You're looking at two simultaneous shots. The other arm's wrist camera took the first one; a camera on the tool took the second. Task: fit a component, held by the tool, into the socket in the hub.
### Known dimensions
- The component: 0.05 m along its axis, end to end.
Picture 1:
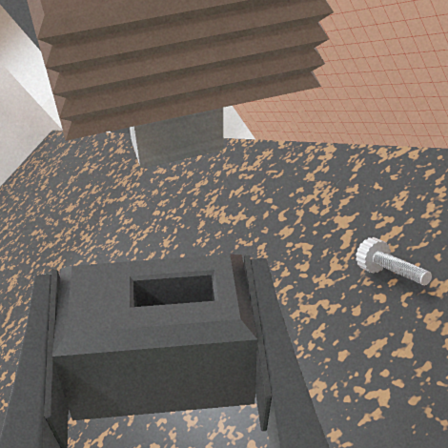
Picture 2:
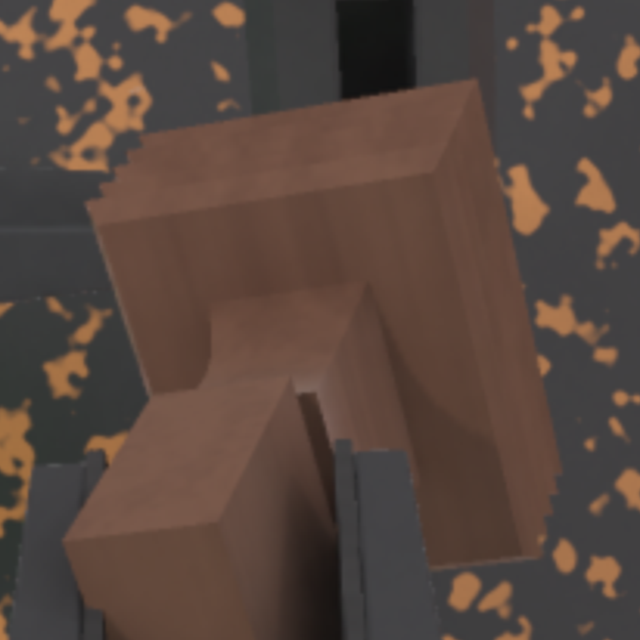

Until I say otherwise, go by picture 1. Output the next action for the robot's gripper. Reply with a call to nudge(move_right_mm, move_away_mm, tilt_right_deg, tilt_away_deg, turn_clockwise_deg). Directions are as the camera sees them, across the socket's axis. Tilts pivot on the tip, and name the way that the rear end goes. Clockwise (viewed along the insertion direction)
nudge(-1.9, -0.1, 0, 13, 11)
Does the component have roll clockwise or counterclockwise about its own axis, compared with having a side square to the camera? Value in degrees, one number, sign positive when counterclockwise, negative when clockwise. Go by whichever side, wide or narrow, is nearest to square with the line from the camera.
12
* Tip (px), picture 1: (177, 147)
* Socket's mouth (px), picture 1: (173, 288)
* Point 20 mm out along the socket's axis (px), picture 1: (161, 158)
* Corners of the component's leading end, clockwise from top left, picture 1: (134, 144), (211, 128), (221, 150), (142, 168)
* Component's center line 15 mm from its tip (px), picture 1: (168, 26)
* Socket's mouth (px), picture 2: (378, 79)
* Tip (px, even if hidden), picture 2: (398, 223)
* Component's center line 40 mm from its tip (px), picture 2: (244, 551)
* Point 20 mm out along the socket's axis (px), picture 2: (395, 185)
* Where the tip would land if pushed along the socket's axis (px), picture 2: (380, 107)
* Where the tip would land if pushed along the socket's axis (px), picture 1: (187, 286)
